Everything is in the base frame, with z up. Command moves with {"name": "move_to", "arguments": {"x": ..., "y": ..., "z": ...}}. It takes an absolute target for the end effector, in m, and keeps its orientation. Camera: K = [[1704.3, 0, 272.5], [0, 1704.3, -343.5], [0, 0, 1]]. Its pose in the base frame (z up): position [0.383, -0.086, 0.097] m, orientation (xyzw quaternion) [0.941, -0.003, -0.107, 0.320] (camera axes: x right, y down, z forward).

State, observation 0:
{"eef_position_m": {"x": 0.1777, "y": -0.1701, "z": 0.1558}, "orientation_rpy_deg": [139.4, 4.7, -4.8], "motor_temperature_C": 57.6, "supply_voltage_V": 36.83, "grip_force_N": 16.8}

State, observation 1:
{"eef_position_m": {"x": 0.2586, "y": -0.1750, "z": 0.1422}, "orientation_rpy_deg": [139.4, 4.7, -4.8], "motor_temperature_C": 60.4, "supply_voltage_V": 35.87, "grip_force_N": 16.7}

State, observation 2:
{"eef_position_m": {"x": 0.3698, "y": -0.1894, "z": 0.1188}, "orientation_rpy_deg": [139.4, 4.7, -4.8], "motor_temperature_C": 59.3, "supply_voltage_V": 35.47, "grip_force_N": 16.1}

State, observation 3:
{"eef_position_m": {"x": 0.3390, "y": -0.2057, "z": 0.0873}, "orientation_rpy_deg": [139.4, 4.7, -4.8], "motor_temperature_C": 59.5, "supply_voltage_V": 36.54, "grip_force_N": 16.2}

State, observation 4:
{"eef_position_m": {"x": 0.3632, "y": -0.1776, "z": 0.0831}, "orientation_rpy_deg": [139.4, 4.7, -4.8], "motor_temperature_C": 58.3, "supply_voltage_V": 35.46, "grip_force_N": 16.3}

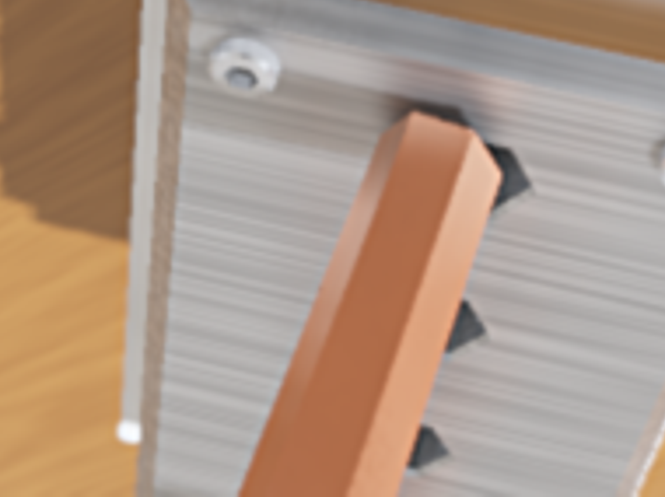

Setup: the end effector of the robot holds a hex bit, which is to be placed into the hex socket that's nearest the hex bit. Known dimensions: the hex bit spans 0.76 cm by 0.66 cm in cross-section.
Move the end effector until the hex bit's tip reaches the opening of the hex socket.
{"name": "move_to", "arguments": {"x": 0.3645, "y": -0.1812, "z": 0.0824}}

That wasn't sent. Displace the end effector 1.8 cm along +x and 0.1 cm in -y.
{"name": "move_to", "arguments": {"x": 0.3812, "y": -0.1786, "z": 0.0831}}

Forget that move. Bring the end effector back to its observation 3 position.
{"name": "move_to", "arguments": {"x": 0.3390, "y": -0.2057, "z": 0.0873}}

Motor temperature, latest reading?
58.3 C
